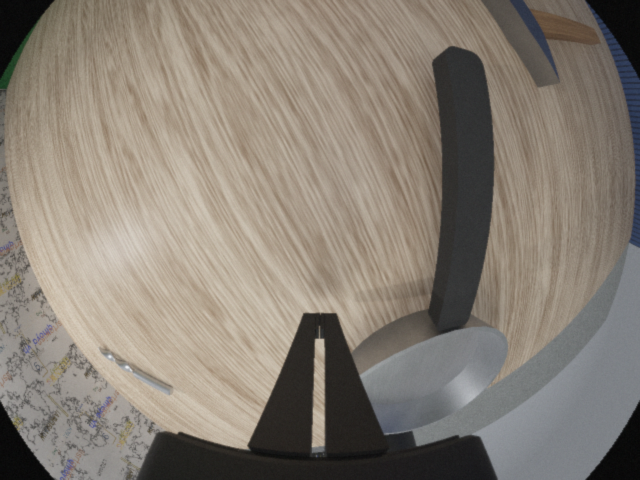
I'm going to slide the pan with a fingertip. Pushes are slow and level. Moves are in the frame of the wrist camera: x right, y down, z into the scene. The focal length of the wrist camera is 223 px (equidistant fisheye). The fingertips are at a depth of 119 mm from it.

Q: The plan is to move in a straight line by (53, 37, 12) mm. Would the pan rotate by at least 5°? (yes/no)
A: no

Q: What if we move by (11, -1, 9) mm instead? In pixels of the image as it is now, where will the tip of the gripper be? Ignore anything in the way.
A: (338, 310)
